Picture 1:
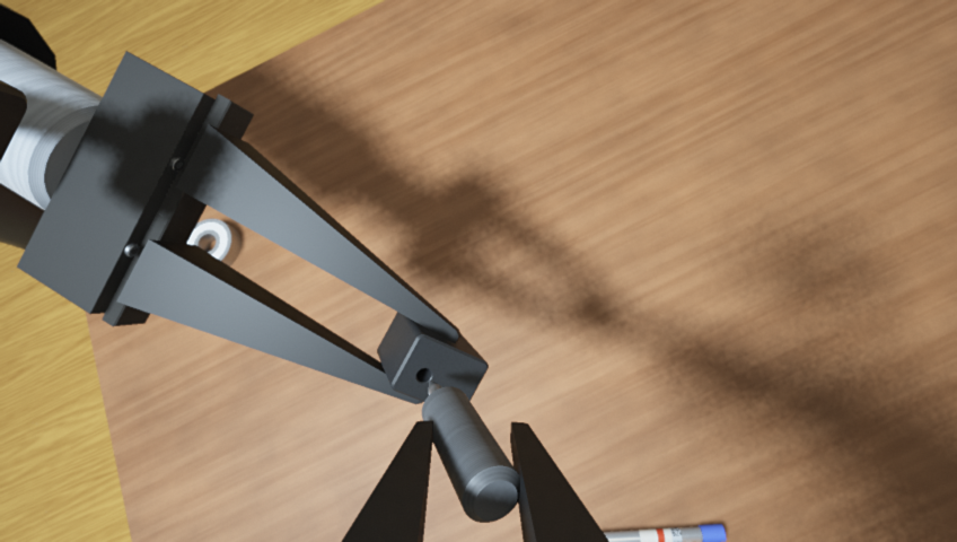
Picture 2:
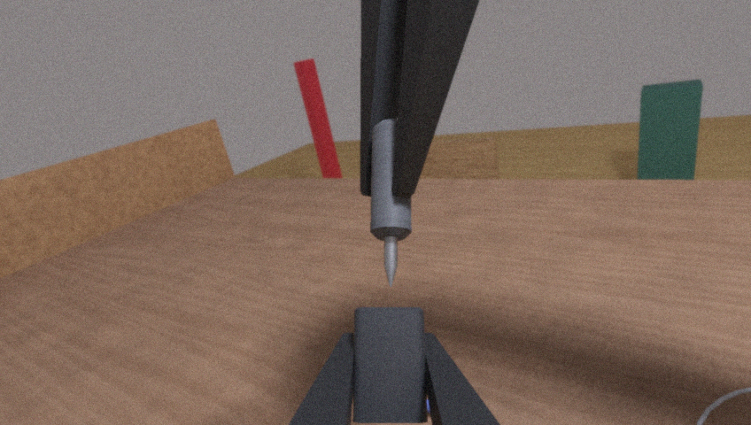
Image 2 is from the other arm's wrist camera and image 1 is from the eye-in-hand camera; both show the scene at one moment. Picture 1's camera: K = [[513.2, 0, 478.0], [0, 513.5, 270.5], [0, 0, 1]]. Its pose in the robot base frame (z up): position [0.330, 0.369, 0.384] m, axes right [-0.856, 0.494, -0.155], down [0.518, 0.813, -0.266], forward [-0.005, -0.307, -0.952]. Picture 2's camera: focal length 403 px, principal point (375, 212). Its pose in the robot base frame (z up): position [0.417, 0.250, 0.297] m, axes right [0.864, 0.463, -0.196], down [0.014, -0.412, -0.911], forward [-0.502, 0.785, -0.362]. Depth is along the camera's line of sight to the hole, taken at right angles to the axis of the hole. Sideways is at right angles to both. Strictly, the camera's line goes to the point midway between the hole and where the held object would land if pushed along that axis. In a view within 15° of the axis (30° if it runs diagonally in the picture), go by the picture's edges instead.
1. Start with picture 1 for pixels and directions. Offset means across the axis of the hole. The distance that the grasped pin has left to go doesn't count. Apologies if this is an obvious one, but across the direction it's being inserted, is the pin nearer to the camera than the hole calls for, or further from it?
nearer
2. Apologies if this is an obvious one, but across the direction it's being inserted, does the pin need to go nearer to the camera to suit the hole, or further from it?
further
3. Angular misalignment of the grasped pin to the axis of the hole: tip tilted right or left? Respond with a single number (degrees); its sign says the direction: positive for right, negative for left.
1
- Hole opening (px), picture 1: (424, 375)
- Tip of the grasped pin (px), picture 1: (430, 381)
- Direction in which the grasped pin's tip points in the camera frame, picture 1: [-0.33, -0.24, 0.91]
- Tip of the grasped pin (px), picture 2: (390, 286)
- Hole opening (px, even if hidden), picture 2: (394, 309)
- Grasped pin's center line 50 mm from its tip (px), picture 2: (391, 141)
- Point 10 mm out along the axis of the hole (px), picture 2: (394, 276)
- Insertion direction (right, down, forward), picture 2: [0.00, 0.95, -0.30]
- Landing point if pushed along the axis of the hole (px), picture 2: (390, 309)
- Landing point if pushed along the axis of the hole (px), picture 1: (424, 372)
